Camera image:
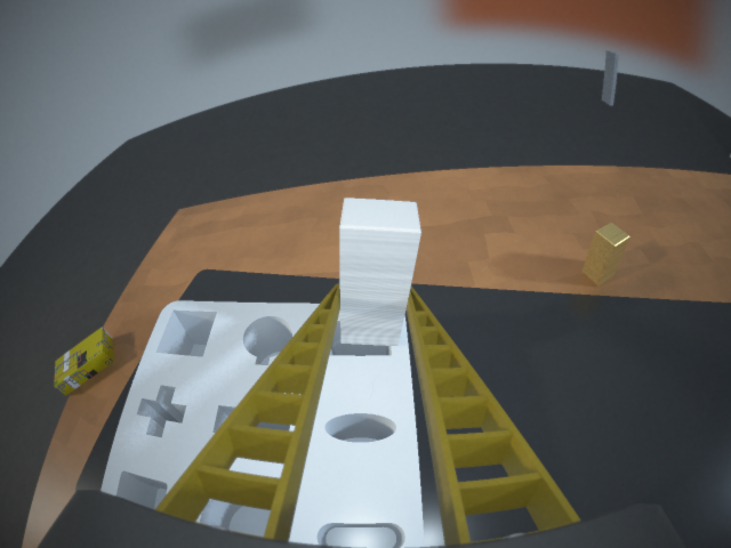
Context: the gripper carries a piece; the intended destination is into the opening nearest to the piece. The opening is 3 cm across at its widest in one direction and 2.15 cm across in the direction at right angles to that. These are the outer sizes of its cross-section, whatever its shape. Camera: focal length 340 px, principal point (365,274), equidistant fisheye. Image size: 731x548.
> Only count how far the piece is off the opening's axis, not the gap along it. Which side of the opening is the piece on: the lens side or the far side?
the far side
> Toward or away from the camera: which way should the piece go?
Toward the camera
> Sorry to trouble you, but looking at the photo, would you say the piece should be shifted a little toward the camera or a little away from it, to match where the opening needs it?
toward
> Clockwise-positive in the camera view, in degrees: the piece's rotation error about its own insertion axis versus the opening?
2°
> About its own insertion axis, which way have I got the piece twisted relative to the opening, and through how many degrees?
Clockwise, through 2 degrees.
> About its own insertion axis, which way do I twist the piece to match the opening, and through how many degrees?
Counterclockwise, through 2 degrees.
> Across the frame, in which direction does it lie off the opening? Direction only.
right
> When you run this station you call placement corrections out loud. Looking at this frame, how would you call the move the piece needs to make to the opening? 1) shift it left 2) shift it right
1
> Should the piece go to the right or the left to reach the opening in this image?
The left
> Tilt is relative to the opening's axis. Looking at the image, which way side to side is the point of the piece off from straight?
Left
